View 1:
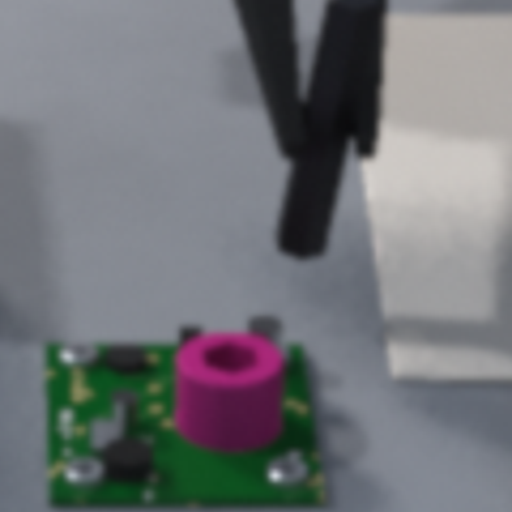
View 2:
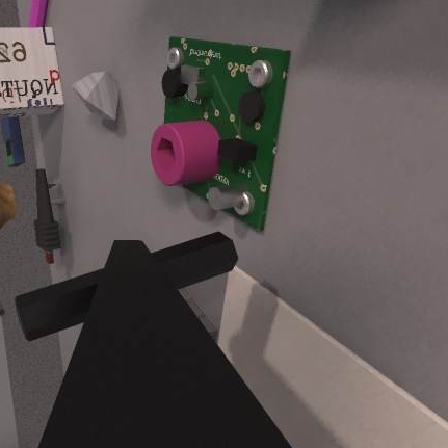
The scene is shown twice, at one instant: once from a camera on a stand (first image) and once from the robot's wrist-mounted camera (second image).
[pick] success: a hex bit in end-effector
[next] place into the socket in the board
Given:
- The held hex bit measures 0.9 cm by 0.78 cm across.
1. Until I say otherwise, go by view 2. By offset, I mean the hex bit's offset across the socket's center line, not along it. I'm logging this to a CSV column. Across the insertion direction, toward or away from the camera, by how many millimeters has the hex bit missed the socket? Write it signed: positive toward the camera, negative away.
22.3
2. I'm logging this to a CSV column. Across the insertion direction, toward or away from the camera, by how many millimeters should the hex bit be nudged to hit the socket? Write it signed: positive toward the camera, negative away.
-22.3
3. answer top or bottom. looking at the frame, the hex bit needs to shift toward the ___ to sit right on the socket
top
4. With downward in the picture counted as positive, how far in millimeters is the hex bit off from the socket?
+24.7 mm
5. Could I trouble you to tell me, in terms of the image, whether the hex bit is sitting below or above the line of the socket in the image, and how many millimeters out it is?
Below, 24.7 mm
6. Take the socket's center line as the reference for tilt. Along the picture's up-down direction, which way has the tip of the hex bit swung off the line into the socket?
Upward
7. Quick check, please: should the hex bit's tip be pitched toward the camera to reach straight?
No
